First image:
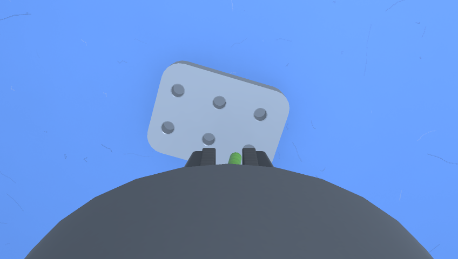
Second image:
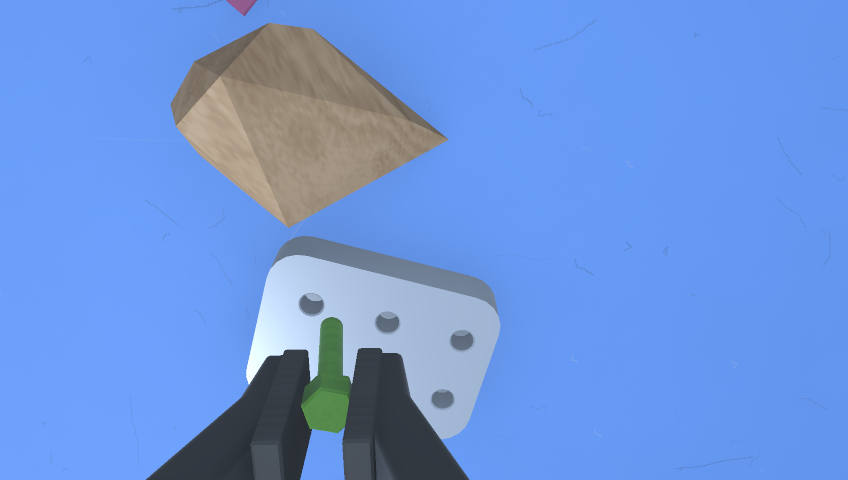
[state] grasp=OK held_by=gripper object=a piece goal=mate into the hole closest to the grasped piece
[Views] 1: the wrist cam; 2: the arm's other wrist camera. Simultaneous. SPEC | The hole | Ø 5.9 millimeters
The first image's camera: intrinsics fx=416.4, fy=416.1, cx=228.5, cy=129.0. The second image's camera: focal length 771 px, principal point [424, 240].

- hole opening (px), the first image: [248, 151]
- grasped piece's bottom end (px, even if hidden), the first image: [235, 157]
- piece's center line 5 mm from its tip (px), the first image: [234, 161]
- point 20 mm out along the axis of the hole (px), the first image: [250, 165]
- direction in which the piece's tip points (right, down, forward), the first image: [0.09, -0.24, 0.97]
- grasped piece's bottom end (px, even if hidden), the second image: [331, 326]
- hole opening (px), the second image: [311, 304]
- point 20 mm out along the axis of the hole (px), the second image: [299, 343]
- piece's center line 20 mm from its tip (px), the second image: [330, 369]
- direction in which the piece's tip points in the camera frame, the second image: [-0.10, -0.37, 0.93]
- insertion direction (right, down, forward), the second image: [0.00, -0.36, 0.93]
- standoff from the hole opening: 11 mm
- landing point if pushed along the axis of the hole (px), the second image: [336, 305]
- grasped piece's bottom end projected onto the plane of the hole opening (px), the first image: [235, 150]
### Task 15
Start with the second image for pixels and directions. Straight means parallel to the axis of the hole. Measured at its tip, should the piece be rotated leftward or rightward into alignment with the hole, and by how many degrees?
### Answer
Rightward, 5.2°
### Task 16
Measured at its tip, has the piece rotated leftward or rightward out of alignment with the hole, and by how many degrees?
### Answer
Leftward, 5.2°
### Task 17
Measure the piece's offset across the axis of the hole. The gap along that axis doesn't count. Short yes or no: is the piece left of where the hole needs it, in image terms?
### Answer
No
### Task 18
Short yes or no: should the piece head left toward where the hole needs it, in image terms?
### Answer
Yes
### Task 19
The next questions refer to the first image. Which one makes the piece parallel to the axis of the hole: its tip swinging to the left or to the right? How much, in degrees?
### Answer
5.3 degrees left
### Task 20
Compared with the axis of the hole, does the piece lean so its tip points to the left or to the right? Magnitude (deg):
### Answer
5.3 degrees right
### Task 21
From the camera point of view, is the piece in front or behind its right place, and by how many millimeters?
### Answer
In front, 1 mm
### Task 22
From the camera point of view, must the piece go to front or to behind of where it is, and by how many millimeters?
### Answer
To behind, 1 mm
